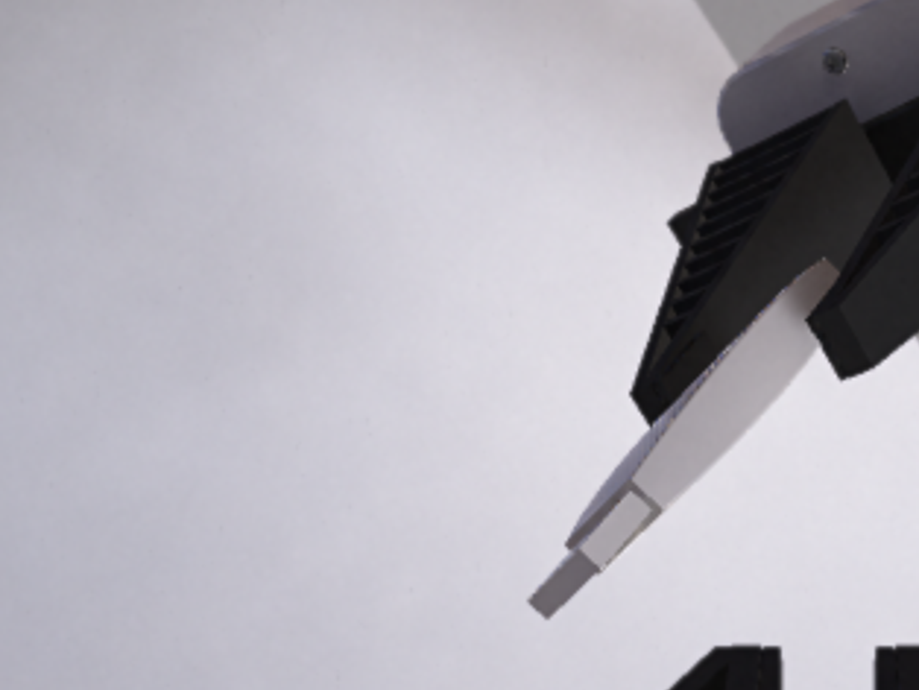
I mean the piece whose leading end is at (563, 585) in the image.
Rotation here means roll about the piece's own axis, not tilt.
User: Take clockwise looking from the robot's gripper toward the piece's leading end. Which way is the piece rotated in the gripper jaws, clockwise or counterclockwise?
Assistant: clockwise
